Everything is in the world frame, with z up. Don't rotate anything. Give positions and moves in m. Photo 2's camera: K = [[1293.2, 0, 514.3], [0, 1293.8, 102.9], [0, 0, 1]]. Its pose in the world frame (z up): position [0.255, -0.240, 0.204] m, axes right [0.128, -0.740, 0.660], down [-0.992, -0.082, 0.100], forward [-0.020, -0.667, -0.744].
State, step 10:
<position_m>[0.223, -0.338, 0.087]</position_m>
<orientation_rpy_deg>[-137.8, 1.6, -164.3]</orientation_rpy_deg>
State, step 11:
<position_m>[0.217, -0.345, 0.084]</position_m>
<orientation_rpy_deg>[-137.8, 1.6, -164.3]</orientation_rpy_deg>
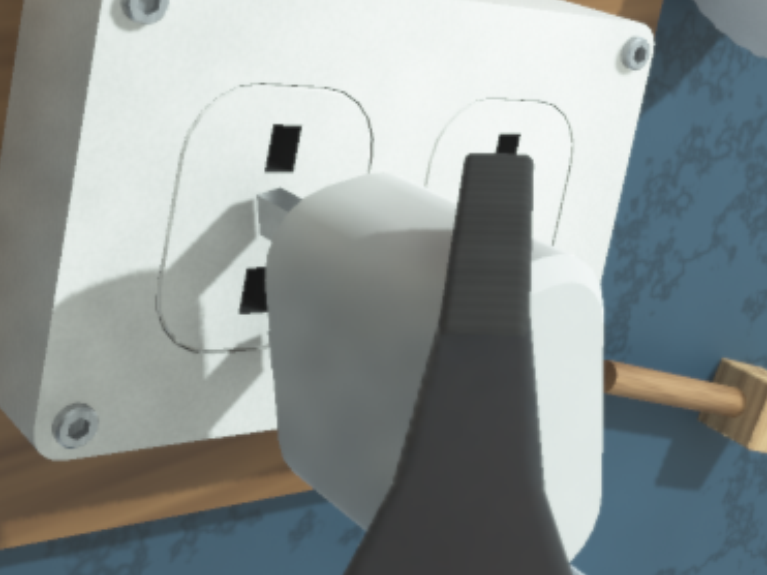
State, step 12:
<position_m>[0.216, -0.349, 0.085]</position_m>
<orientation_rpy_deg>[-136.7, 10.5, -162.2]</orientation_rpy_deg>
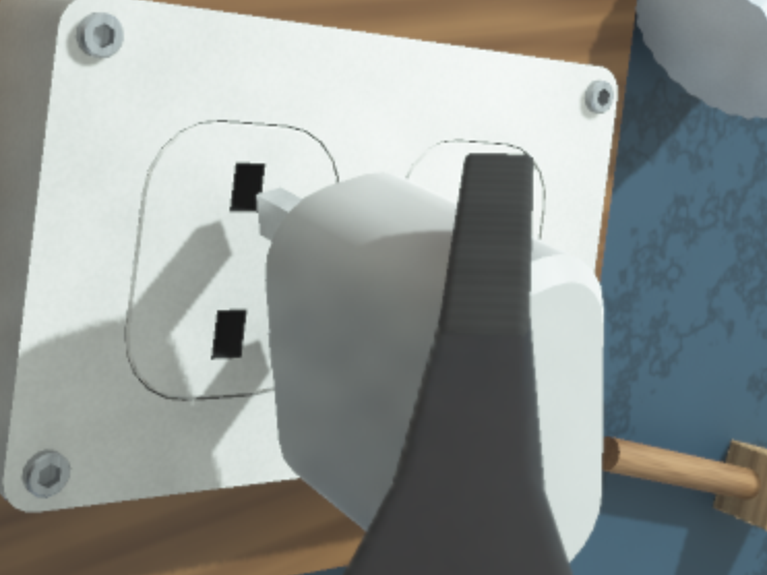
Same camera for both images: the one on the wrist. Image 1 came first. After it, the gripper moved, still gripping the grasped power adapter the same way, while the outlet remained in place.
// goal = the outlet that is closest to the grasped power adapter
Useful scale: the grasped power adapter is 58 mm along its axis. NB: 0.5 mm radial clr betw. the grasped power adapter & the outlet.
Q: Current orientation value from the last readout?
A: [-136.7, 10.5, -162.2]
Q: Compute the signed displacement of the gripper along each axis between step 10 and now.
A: [-0.007, -0.011, -0.002]
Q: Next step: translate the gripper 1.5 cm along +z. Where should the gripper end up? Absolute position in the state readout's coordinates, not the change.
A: [0.216, -0.349, 0.100]
